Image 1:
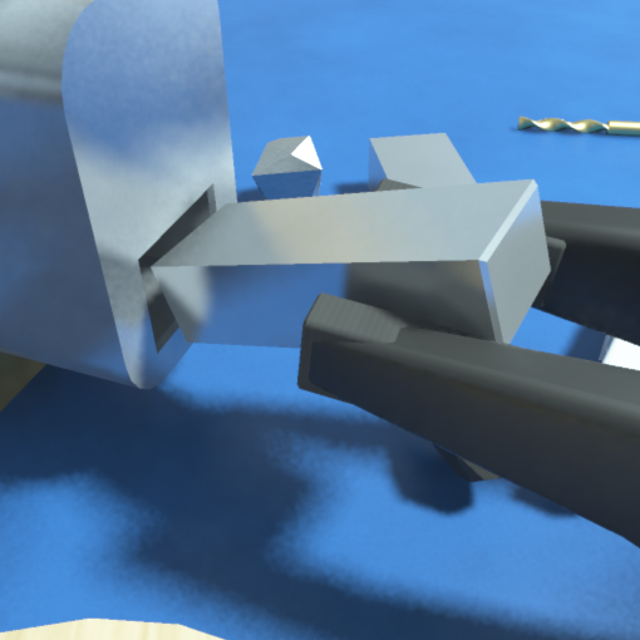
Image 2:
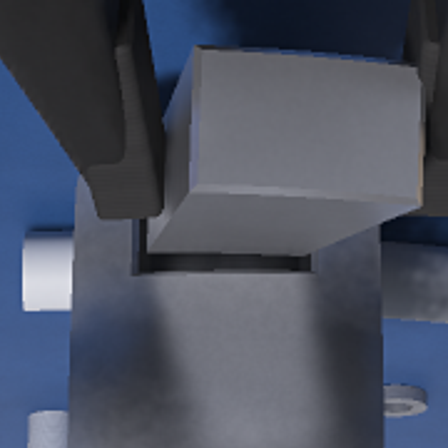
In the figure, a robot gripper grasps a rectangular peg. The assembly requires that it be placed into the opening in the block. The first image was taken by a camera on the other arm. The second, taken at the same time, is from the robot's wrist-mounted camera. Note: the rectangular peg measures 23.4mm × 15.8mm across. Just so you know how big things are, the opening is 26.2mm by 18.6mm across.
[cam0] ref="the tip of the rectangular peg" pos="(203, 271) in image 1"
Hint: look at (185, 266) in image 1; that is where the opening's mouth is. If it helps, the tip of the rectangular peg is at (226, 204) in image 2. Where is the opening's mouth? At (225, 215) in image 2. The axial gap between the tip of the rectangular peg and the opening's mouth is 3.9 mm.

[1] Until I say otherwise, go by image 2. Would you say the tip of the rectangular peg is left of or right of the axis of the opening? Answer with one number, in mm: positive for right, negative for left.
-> 0
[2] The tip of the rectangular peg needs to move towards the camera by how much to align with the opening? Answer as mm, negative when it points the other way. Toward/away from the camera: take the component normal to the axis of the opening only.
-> 0
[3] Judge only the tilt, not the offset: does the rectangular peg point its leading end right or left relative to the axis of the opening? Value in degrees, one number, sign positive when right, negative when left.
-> -8
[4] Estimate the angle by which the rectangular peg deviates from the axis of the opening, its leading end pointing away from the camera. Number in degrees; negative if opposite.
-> 19
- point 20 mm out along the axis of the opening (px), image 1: (283, 287)
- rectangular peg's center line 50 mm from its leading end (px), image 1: (449, 267)
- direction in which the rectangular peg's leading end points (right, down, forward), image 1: [-0.83, -0.07, 0.55]
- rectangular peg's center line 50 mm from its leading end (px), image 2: (289, 142)
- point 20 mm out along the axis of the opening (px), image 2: (225, 154)
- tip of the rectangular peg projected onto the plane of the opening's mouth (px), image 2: (226, 215)
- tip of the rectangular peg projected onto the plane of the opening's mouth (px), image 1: (185, 267)
